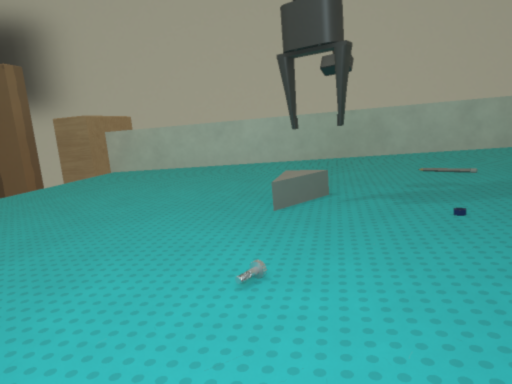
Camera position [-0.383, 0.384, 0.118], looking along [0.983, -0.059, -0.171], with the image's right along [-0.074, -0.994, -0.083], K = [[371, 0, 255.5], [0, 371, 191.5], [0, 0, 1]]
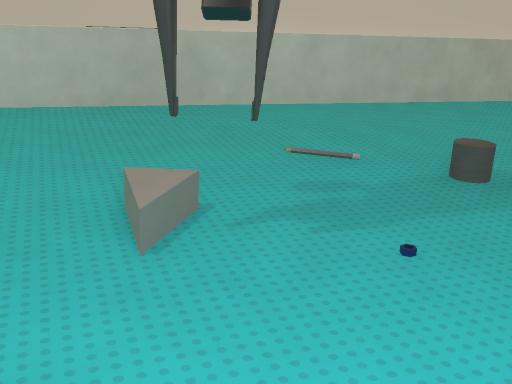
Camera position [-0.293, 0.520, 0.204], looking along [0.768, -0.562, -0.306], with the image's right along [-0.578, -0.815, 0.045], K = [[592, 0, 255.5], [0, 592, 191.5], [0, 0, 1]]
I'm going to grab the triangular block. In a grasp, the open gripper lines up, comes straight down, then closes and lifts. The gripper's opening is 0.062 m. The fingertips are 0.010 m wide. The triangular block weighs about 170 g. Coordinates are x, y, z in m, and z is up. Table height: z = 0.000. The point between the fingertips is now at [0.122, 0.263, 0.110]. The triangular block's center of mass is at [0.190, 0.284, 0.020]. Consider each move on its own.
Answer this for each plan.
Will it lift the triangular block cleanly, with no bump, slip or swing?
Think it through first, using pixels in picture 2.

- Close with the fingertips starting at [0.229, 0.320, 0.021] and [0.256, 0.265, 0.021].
Open fingertips: [102, 194] and [143, 179]
Their height above the table: 0.021 m
Way in: clear.
The fingers overlap it by 0.019 m from their tips.
They meet a corner or a slope.
That's too steep for friction to hold.
Answer: No.

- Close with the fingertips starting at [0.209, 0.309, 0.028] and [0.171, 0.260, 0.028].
Open fingertips: [122, 190] and [187, 194]
Their height above the table: 0.028 m
Way in: clear.
The fingers overlap it by 0.012 m from their tips.
Width at the pads: 0.052 m
Once gripped, the pads press on it about 15° from head-on.
Weight: about 170 g
Center of mass: [155, 200], 0.001 m horizontally from the middle of where it's gripped
The pads can hold that.
Answer: Yes.

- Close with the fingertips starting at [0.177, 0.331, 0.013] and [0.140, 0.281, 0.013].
Open fingertips: [113, 220] and [183, 224]
Their height above the table: 0.013 m
Way in: clear.
The fingers overlap it by 0.028 m from their tips.
Width at the pads: 0.029 m
Once gripped, the pads press on it about 15° from head-on.
Weight: about 170 g
Center of mass: [155, 200], 0.038 m horizontally from the middle of where it's gripped
The pads can hold that.
Answer: Yes.

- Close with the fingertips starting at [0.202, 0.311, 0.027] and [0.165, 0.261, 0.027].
Open fingertips: [122, 195] and [188, 198]
Their height above the table: 0.027 m
Way in: clear.
The fingers overlap it by 0.014 m from their tips.
Width at the pads: 0.048 m
Once gripped, the pads press on it about 15° from head-on.
Weight: about 170 g
Center of mass: [155, 200], 0.006 m horizontally from the middle of where it's gripped
The pads can hold that.
Answer: Yes.

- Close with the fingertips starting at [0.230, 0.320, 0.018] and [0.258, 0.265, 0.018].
Open fingertips: [102, 196] and [142, 181]
Their height above the table: 0.018 m
Way in: clear.
The fingers overlap it by 0.023 m from their tips.
They meet a corner or a slope.
That's too steep for friction to hold.
Answer: No.

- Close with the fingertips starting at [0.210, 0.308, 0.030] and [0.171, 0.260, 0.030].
Open fingertips: [121, 189] and [187, 193]
Their height above the table: 0.030 m
Way in: clear.
The fingers overlap it by 0.011 m from their tips.
Width at the pads: 0.053 m
Once gripped, the pads press on it about 15° from head-on.
Weight: about 170 g
Center of mass: [155, 200], 0.001 m horizontally from the middle of where it's gripped
The pads can hold that.
Answer: Yes.
